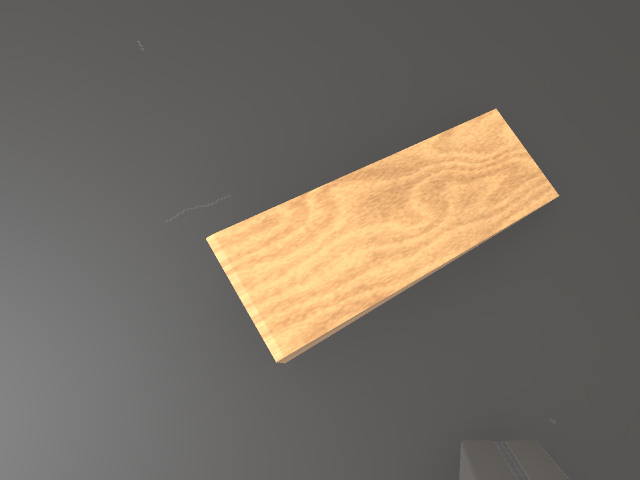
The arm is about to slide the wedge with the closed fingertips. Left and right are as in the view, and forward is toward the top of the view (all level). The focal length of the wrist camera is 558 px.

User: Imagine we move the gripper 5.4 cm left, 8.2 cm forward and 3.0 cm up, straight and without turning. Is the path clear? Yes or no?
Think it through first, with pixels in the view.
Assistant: Path of the gripper's tip: [497, 473] to [279, 119]
Height above the table: 0.5 cm to 3.6 cm
After 4.2 cm, a finger hits the wedge at [376, 302].
Answer: No

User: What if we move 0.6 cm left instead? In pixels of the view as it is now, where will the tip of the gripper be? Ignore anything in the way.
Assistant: [472, 473]
